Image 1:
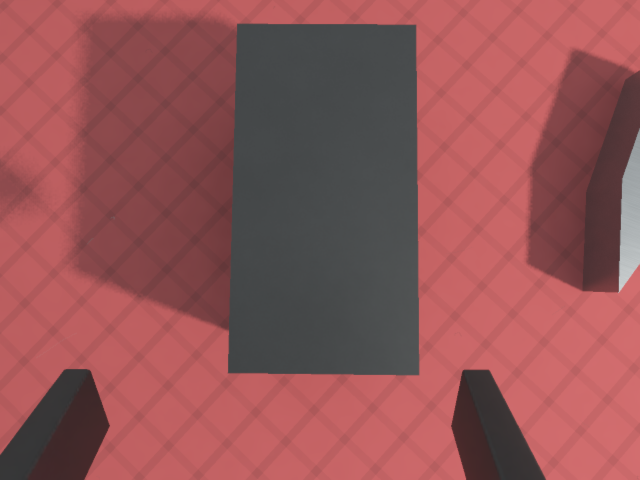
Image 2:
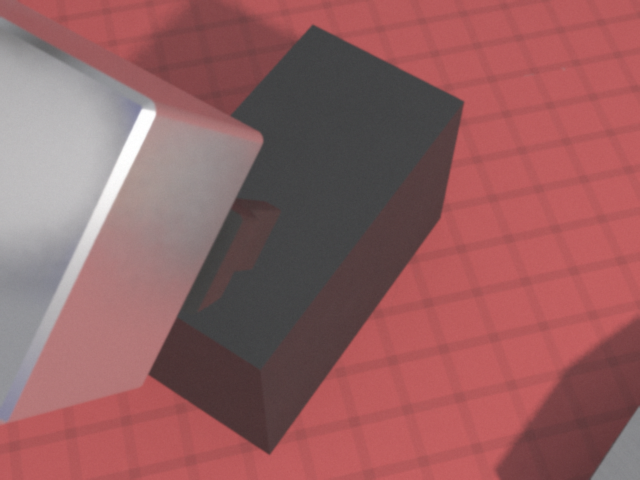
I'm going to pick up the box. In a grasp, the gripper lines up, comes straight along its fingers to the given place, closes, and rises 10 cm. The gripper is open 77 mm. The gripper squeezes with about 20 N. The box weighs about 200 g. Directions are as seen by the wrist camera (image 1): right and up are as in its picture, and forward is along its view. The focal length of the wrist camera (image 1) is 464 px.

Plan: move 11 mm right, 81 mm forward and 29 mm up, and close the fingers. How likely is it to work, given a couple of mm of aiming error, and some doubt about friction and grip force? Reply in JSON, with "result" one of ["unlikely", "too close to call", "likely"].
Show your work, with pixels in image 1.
Open fingertips: [227, 255] and [424, 255]
Their height above the table: 76 mm
Way in: clear.
The fingers overlap it by 16 mm from their tips.
Width at the pads: 69 mm
Once gripped, the pads press on it head-on.
Weight: about 200 g
Center of mass: [324, 210]
The pads can hold that.
Answer: {"result": "likely"}

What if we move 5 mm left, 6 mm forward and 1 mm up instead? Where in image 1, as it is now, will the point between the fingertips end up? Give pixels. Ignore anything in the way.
[257, 385]

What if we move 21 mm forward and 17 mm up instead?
[284, 308]

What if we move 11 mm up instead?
[278, 349]

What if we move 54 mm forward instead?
[292, 343]

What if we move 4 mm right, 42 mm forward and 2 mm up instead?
[302, 346]

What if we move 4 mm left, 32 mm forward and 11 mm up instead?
[273, 323]
